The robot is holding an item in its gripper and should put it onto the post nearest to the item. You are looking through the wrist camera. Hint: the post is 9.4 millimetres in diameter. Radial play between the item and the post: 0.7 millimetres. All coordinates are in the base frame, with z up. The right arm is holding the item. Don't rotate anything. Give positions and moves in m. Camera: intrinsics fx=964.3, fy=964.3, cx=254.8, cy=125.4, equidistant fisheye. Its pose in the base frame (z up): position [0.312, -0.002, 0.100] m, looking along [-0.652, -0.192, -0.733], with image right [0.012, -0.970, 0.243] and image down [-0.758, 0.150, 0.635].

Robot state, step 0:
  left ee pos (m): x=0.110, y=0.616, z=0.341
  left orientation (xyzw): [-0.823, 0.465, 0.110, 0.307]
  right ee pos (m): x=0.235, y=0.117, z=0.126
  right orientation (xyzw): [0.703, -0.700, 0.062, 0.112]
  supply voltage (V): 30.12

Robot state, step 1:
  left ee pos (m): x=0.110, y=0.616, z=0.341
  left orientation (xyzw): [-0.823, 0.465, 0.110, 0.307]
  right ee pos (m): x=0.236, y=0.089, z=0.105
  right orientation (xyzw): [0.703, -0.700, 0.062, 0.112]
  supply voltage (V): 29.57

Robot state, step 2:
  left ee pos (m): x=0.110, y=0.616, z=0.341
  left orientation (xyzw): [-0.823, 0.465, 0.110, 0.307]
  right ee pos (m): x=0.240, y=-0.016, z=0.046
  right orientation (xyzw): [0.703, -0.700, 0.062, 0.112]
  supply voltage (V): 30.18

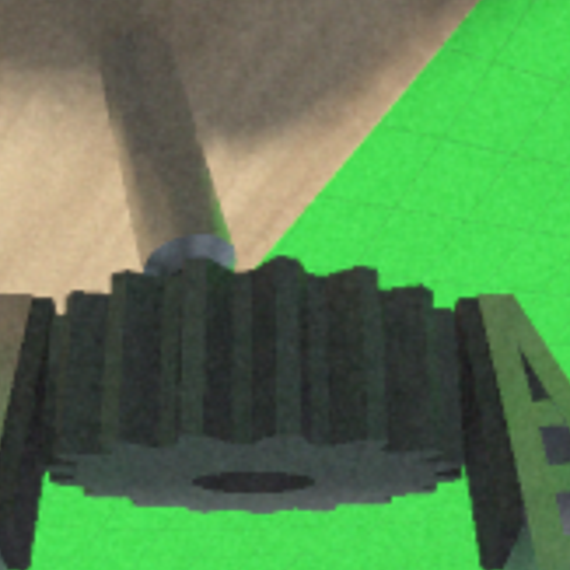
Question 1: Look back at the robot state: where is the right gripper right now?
x=0.240, y=-0.016, z=0.046
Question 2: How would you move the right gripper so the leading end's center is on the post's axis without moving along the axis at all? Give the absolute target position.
x=0.241, y=-0.012, z=0.046
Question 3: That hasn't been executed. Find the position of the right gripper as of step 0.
x=0.235, y=0.117, z=0.126
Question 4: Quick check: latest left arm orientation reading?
[-0.823, 0.465, 0.110, 0.307]
